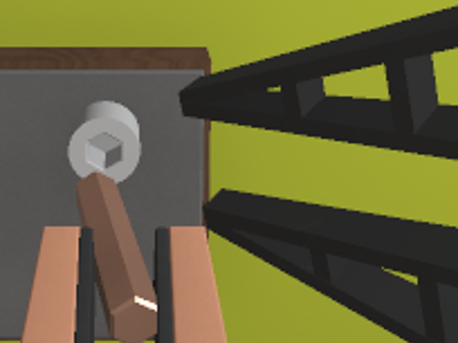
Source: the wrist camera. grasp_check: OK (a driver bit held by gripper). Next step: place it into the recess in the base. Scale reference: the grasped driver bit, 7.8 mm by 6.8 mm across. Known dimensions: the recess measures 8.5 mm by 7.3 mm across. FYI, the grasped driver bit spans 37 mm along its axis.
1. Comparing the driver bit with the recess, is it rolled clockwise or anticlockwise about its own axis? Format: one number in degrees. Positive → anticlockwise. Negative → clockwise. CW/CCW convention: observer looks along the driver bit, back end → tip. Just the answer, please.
0
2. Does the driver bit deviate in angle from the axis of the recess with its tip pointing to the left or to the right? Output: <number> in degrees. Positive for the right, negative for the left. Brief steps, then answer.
Tip at [94, 190]
30 mm back along its center line: [126, 293]
If it were straight, that would be at [86, 284]
The difference has a component of 40.3 px to the right
At about 7.11 px/mm, that's 40.3 / 7.11 = 5.7 mm
Its back end leans asin(5.7 / 30) = 11° that way, so its tip points to the left
So: -11
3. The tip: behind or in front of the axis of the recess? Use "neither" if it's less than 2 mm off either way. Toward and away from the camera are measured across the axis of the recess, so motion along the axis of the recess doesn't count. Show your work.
Tip at [94, 190], recess at [104, 151]
Gap along the axis ≈ 35.7 mm
Pushed straight in, it lands at [101, 116]
Its miss has a component of 34.7 px toward the viewer
Scale that way ≈ 4.39 px/mm
Offset = 34.7 / 4.39 = 7.9 mm
So: in front
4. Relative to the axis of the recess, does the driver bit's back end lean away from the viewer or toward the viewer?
away
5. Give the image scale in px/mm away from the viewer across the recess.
4.4
